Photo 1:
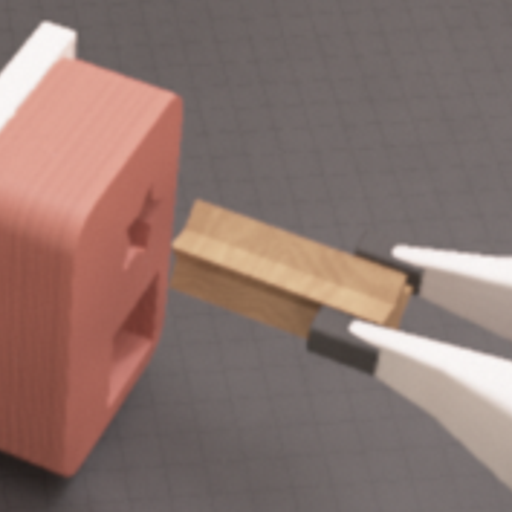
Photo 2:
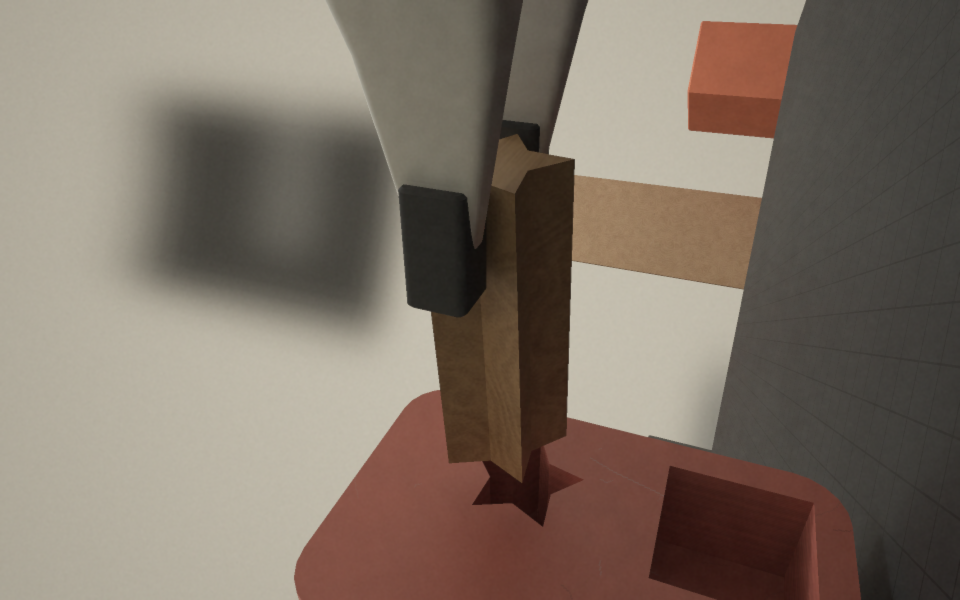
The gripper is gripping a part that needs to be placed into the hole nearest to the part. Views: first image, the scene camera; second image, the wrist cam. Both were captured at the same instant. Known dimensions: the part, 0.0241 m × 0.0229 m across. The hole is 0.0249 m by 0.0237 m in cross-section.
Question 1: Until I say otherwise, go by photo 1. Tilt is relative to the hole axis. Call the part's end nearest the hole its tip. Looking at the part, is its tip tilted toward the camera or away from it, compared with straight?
away
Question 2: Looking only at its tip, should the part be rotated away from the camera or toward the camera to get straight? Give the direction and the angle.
Toward the camera, 1.9°
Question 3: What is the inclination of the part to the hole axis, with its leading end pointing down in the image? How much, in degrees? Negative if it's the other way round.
0.1
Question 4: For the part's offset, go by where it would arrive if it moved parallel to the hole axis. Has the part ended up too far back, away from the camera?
No
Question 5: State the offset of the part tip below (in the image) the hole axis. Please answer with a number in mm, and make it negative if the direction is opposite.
-0.1
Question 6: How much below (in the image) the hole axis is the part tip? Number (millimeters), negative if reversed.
-0.1
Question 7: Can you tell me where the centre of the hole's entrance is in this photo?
[142, 226]
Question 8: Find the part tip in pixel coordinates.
[187, 242]
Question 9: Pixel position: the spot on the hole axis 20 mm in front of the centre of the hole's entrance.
[211, 251]
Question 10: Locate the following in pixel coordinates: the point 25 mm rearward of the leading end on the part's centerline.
[275, 275]
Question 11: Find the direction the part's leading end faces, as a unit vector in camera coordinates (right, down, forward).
[-0.88, -0.33, 0.35]
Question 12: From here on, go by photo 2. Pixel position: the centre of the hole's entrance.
[523, 477]
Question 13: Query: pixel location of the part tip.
[503, 435]
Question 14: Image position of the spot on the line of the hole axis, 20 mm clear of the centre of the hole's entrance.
[524, 408]
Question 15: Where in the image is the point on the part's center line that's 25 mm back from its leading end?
[498, 335]
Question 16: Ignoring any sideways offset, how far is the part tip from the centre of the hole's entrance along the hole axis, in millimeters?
14.4 mm
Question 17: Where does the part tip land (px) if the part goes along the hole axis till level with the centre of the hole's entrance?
[503, 484]
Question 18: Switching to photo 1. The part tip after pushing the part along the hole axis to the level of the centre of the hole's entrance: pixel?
[137, 224]
